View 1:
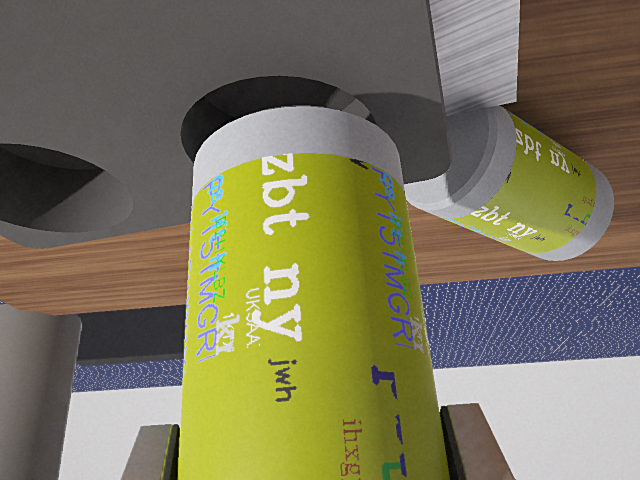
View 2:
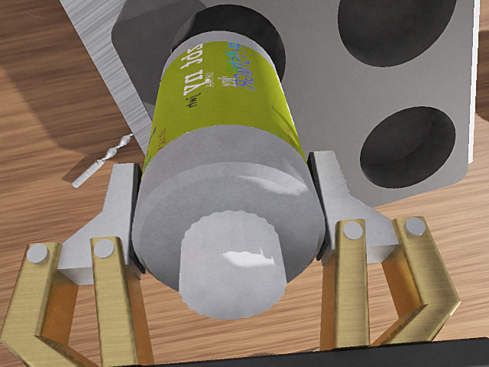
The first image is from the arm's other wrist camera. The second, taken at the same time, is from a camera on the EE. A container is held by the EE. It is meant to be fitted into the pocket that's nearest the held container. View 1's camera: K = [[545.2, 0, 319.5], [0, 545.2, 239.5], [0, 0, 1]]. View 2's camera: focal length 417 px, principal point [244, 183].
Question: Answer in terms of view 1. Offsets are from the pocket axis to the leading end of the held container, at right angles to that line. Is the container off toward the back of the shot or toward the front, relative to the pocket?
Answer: Toward the front
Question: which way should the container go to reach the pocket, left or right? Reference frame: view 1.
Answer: left
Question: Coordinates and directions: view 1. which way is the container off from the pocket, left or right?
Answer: right
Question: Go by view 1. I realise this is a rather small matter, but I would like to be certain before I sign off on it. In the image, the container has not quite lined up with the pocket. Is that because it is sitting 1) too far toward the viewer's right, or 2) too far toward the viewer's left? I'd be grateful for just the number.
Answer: 1
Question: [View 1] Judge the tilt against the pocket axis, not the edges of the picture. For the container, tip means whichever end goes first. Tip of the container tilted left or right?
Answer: Left
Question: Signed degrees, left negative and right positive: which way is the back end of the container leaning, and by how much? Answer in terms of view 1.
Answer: +2°
